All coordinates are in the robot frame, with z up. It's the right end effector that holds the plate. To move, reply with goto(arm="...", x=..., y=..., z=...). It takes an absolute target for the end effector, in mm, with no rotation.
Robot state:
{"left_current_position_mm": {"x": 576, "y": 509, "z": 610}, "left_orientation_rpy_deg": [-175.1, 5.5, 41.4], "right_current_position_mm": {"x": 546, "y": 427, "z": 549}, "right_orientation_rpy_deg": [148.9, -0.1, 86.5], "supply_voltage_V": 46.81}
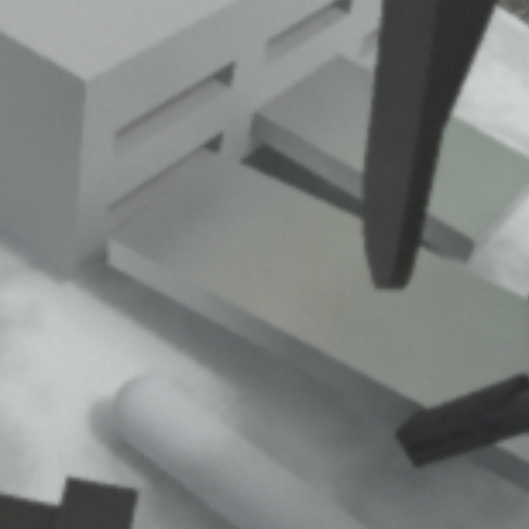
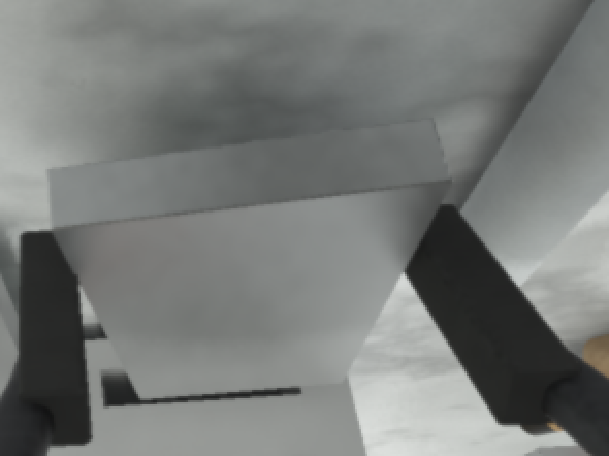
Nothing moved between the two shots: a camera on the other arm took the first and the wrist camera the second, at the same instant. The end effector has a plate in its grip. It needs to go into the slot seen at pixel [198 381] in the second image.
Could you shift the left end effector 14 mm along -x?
goto(arm="left", x=562, y=509, z=610)
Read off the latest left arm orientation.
[-175.1, 5.5, 41.4]
